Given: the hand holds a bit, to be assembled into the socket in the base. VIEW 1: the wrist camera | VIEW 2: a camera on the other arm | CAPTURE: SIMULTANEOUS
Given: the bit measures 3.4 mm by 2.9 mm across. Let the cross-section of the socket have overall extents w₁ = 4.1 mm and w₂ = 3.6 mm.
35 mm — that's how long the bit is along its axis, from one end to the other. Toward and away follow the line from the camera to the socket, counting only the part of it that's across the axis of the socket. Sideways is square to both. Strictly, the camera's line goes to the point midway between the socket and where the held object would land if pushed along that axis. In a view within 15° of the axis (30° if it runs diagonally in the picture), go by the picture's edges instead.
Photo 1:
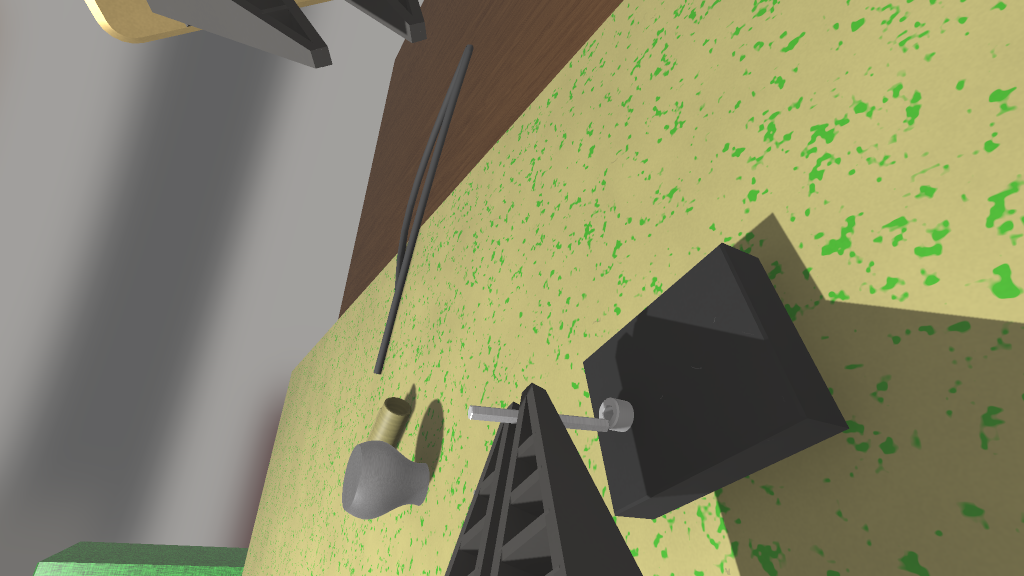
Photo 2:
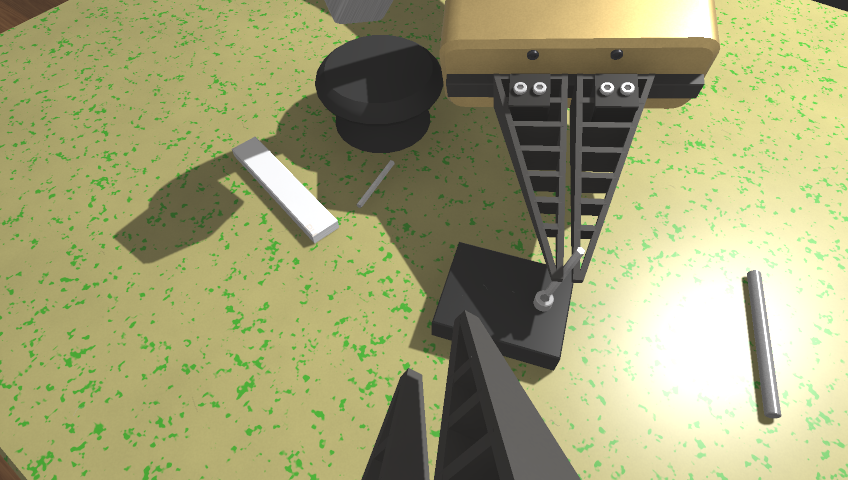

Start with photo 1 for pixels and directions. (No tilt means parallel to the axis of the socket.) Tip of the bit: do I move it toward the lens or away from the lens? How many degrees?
Away from the lens, 7°

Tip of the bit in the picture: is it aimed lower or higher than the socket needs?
higher

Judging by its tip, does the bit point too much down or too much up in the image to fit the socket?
up

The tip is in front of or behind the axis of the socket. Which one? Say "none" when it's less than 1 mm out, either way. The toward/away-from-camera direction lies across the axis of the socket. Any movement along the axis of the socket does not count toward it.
none

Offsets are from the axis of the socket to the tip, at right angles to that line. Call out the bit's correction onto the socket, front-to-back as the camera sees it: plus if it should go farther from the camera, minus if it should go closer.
+0.7 mm

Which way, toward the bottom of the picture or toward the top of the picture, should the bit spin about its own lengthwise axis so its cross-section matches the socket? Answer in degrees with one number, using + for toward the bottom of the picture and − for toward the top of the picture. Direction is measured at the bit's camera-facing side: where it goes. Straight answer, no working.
-5

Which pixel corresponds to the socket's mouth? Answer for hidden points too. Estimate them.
(607, 413)

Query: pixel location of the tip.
(606, 425)

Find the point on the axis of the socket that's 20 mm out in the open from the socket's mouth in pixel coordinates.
(540, 399)

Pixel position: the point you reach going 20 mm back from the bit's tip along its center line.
(532, 418)

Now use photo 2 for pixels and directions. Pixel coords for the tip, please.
(548, 292)

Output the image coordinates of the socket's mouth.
(544, 297)

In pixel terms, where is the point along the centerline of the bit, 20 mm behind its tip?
(565, 270)

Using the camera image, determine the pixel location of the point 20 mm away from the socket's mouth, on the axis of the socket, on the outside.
(554, 273)

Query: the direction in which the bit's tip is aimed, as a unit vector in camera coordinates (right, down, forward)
[-0.14, 0.53, 0.84]

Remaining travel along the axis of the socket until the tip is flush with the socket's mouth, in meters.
0.0003 m

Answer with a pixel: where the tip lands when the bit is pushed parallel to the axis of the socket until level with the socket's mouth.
(548, 292)

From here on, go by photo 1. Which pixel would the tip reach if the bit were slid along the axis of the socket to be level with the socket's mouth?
(607, 425)
